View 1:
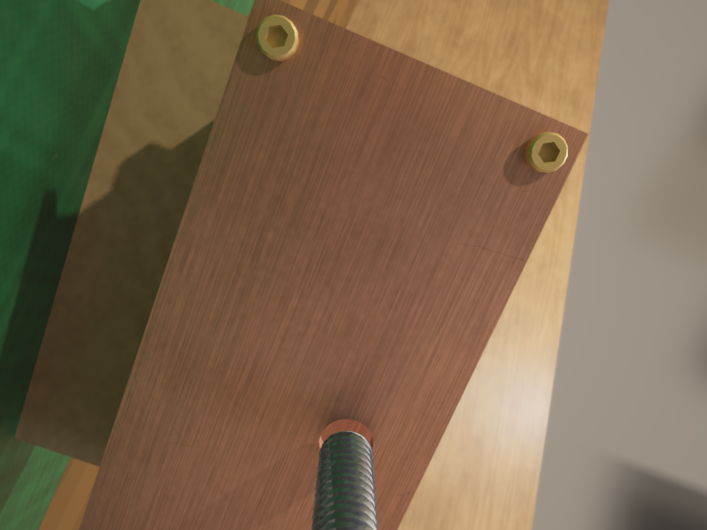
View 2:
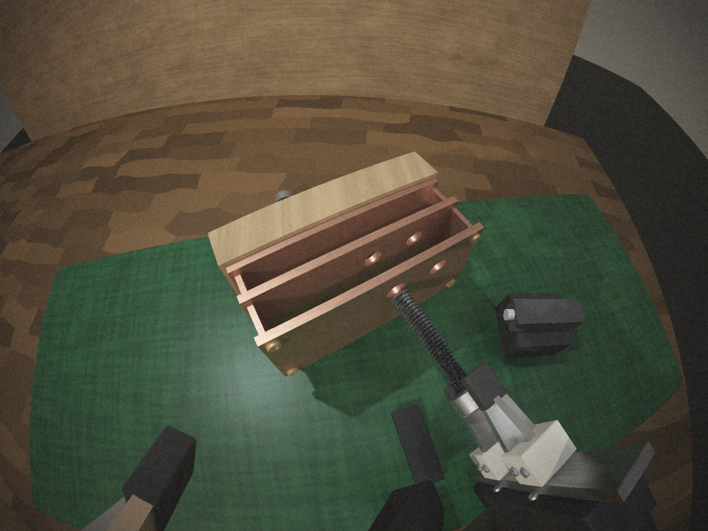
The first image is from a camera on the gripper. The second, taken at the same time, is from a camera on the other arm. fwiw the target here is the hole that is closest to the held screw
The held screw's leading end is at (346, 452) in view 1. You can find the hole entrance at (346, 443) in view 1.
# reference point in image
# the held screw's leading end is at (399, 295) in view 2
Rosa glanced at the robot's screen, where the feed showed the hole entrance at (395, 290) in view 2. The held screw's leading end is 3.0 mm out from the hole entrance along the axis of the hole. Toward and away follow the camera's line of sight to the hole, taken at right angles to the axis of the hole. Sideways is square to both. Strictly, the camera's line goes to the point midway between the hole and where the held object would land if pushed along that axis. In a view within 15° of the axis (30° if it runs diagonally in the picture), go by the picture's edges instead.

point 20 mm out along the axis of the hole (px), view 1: (345, 516)
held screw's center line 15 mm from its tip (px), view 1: (345, 507)
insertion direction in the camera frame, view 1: [-0.01, -0.21, 0.98]
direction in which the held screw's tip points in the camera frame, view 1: [-0.01, -0.21, 0.98]
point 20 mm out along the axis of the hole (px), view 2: (419, 323)
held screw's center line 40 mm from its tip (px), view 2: (448, 362)
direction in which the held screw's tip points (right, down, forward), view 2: [-0.51, -0.73, 0.46]
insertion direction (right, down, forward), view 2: [-0.51, -0.73, 0.46]
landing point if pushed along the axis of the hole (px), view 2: (395, 290)
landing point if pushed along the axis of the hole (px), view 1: (346, 443)
